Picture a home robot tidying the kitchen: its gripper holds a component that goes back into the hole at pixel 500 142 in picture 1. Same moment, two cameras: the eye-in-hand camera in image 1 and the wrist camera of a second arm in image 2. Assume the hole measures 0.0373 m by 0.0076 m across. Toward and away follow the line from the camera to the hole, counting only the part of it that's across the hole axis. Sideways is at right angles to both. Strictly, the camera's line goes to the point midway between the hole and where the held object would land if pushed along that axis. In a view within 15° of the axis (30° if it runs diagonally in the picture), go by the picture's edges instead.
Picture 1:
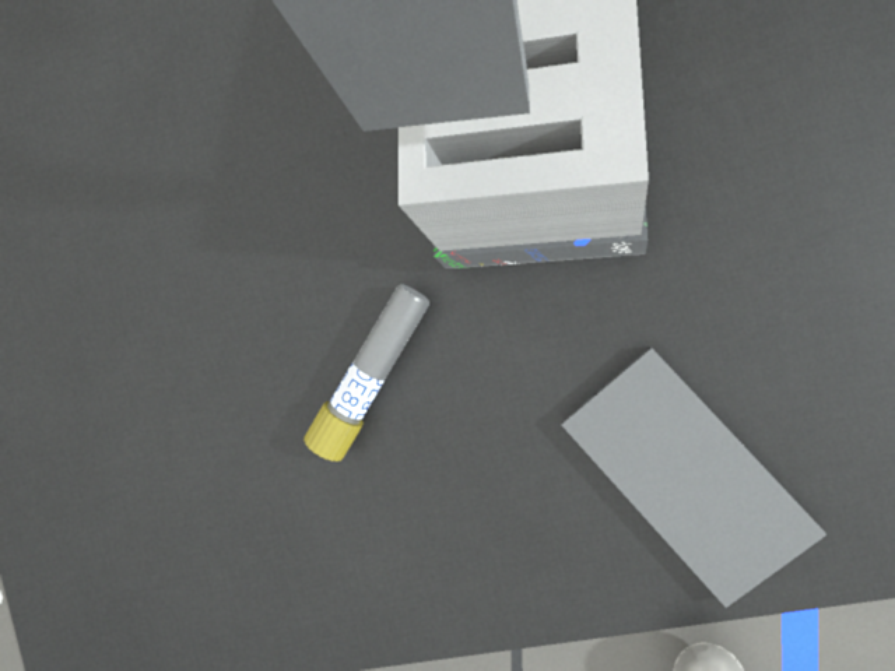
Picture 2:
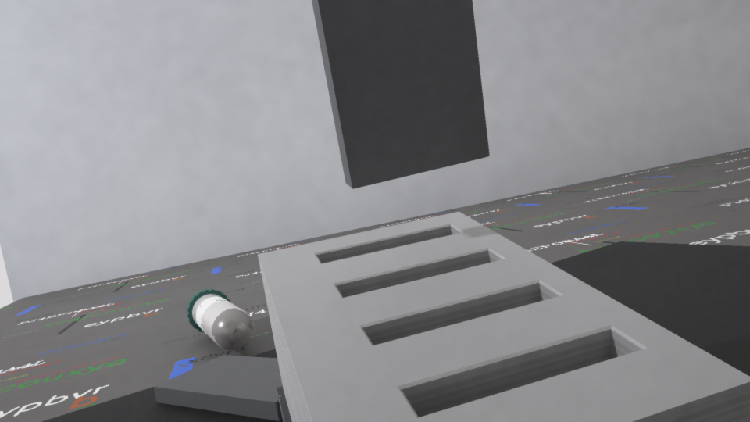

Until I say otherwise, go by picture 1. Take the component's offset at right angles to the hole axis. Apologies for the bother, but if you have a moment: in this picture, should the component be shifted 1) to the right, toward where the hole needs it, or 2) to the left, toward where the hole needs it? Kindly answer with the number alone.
1
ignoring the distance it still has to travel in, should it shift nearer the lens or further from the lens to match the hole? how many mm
nearer the lens, 4 mm
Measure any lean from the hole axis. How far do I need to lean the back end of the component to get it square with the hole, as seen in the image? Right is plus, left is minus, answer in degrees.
-2°
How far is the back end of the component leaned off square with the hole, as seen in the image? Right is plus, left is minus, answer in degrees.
2°
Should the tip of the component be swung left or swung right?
It should be swung right.
